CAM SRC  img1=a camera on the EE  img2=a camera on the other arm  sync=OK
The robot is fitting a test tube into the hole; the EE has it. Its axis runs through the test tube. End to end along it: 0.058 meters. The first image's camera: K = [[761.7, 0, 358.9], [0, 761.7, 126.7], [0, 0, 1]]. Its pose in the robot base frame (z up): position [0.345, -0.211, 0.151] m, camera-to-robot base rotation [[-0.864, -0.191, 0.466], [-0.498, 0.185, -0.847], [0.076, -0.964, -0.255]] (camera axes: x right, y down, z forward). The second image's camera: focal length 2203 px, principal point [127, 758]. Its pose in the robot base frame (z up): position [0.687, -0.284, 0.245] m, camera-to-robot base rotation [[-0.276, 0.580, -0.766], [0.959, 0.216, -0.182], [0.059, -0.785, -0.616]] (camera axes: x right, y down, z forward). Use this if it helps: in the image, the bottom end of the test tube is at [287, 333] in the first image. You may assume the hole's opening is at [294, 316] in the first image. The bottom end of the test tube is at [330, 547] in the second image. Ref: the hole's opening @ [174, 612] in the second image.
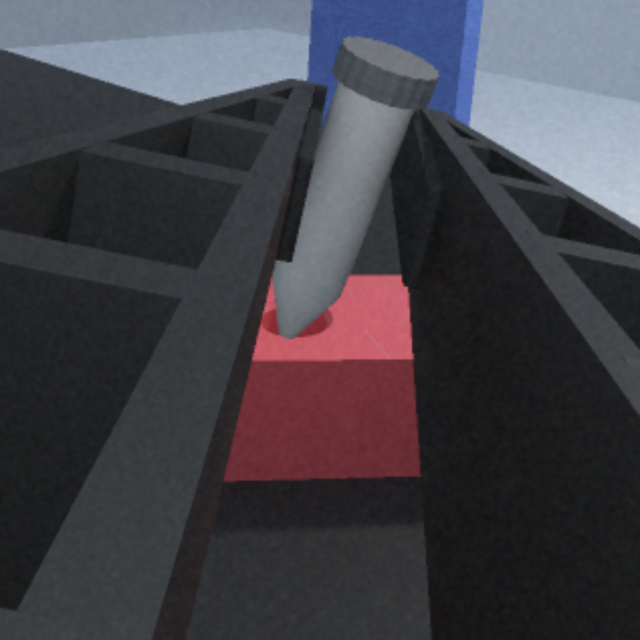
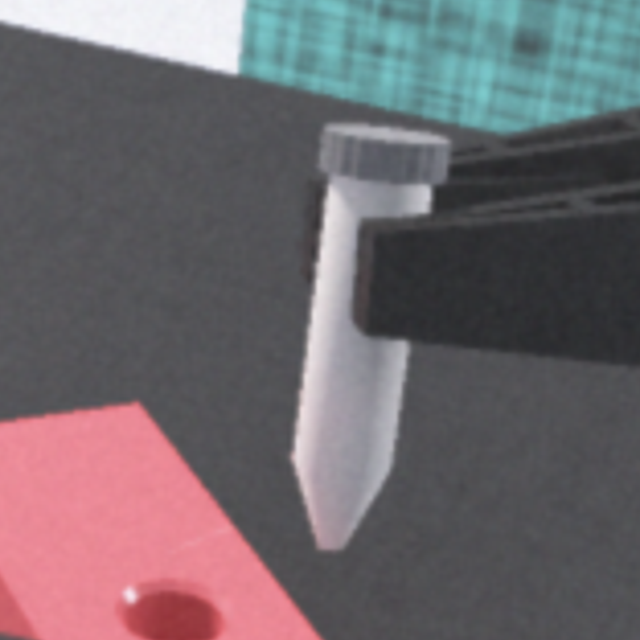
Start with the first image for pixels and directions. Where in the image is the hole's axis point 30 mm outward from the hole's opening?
[301, 190]

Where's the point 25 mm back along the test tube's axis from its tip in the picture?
[328, 224]

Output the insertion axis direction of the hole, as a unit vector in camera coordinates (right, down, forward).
[-0.08, 0.96, 0.26]

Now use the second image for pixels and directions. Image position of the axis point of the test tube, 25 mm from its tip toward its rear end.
[353, 376]

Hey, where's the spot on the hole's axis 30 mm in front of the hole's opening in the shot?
[191, 430]

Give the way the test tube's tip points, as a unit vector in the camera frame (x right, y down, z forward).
[-0.10, 0.92, 0.37]

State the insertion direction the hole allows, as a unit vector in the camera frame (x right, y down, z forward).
[-0.06, 0.79, 0.62]

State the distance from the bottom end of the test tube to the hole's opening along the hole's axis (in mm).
9 mm

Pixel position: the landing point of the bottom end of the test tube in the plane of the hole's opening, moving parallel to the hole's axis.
[323, 598]

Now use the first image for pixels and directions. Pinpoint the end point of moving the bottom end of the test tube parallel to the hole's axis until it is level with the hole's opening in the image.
[284, 374]

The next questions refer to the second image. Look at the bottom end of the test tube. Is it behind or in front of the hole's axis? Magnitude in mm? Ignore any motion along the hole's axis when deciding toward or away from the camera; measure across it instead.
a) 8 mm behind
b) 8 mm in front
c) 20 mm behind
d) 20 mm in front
a

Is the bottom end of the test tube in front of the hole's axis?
No

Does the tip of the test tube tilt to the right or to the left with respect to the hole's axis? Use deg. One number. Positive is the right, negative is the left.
-1

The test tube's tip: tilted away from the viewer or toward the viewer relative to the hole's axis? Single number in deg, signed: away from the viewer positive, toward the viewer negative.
-16

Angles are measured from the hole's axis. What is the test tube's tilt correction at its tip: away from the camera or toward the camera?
The tip needs 16° away from the camera.

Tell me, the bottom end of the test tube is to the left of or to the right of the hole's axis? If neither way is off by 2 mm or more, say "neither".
Right

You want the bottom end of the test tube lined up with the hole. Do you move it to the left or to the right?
Left

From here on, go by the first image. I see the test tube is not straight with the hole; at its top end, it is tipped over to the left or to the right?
It is tipped to the right.

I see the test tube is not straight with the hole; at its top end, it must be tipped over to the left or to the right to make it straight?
It must be tipped to the left.
